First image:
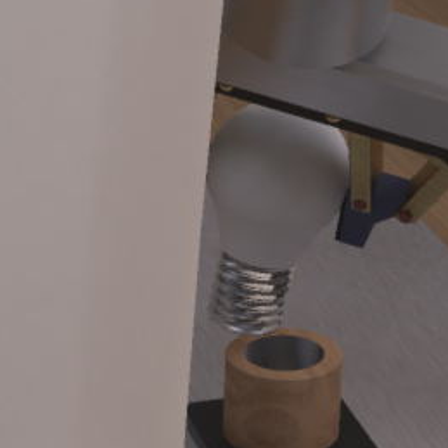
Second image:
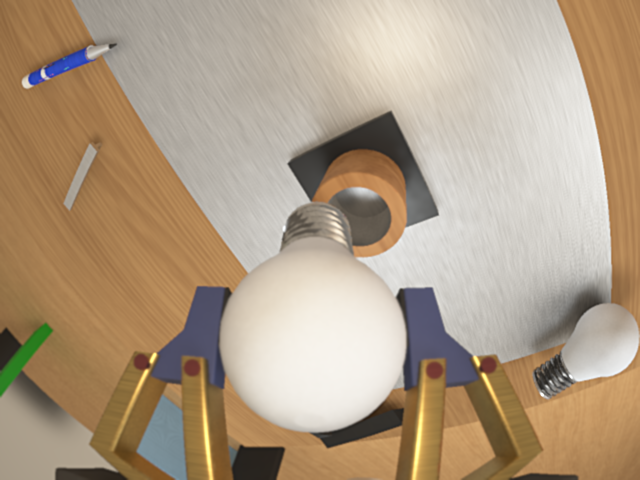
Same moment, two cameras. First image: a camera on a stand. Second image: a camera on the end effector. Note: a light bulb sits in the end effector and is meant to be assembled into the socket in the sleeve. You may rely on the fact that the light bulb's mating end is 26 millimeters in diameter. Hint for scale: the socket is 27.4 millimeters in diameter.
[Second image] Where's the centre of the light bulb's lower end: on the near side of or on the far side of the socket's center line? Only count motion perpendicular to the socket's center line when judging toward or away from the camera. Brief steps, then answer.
The second image: leading end at [317, 230], socket at [357, 218]
The first image: leading end at [243, 318], socket at [284, 352]
Let g be the gap along the axis, d the offset away from the second image's camera, and s the offset to the right in the second image
s ≈ -13.7 mm
In the second image it looks 7.9 mm out along the axis: 0.49 g + 0.87 d + 0.09 s = 7.9
In the first image it looks 11.0 mm out along the axis: 0.9 g - 0.4 d - 0.19 s = 11.0
Solving: g = 11.2 mm, d = 4.2 mm
=> far side

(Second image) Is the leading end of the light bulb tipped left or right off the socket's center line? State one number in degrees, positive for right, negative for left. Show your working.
Leading end at [317, 230]
50 mm back along its center line: [313, 325]
If it were straight, that would be at [279, 323]
The difference has a component of 32.9 px right
At about 3.7 px/mm, that's 32.9 / 3.7 = 8.9 mm
Its tail end leans asin(8.9 / 50) = 10° that way, so its leading end points left
=> -10

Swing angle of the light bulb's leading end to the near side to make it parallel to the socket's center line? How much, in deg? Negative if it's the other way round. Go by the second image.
3

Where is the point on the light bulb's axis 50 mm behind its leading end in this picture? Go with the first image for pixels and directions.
[275, 185]

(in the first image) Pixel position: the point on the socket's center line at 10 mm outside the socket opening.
[285, 325]

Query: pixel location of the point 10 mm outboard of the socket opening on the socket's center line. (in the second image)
[354, 230]

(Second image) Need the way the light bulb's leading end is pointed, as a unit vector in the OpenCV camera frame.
[0.00, -0.54, 0.84]

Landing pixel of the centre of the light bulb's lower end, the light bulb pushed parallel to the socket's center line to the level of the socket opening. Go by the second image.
[322, 216]

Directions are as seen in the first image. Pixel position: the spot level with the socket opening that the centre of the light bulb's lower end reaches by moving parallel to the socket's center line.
[242, 348]

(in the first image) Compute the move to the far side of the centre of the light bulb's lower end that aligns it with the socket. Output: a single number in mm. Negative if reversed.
-2.4

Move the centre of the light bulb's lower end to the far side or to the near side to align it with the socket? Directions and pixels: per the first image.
near side

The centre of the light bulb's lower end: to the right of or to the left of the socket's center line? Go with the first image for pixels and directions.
left
